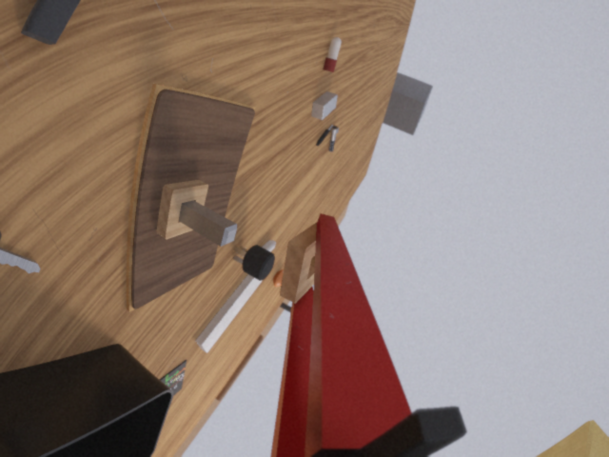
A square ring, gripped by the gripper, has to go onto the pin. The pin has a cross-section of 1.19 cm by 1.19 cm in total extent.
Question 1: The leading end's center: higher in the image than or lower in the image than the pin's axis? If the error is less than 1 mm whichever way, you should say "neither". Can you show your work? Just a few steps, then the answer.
Leading end at [299, 257], pin at [231, 236]
Gap along the axis ≈ 42.5 mm
Pushed straight on, it lands at [234, 222]
Its miss has a component of 13.7 px toward the top of the picture
Scale that way ≈ 1.74 px/mm
Offset = 13.7 / 1.74 = 7.9 mm
Answer: higher
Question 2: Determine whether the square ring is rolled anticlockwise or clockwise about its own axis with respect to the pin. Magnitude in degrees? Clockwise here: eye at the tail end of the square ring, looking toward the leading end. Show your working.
Across its leading end, its midline runs from [295, 281] to [305, 229]
Matched to the pin, that would run from [292, 283] to [307, 228]
So it's rolled about 8° anticlockwise
Answer: 8° anticlockwise
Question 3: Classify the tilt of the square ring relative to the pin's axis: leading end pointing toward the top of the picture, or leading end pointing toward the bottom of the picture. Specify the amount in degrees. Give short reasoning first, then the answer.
Leading end at [299, 257]
10 mm back along its center line: [316, 264]
If it were straight, that would be at [316, 265]
The difference has a component of 1.0 px toward the top of the picture
At about 1.95 px/mm, that's 1.0 / 1.95 = 0.5 mm
Its tail end leans asin(0.5 / 10) = 3° that way, so its leading end points toward the bottom of the picture
Answer: 3° down
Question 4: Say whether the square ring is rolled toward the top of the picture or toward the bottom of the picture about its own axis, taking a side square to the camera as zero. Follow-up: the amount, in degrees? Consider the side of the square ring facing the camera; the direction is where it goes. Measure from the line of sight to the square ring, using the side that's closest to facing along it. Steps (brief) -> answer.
Across its leading end, its midline runs from [295, 281] to [305, 229]
Square to the camera, that would run from [286, 285] to [312, 228]
So it's rolled about 34° toward the bottom of the picture
Answer: 34° down
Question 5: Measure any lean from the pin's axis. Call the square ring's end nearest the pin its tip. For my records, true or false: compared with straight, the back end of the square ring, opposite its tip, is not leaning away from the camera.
True
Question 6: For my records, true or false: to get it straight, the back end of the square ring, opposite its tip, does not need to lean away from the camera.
False
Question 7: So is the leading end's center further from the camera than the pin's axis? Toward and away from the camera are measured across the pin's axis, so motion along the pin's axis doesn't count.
no
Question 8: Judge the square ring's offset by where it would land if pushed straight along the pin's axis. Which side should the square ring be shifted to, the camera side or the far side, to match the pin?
The far side, 4.6 mm.
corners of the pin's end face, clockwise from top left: [228, 232], [236, 228], [233, 240], [225, 244]
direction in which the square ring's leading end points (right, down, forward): [-0.86, -0.35, 0.36]
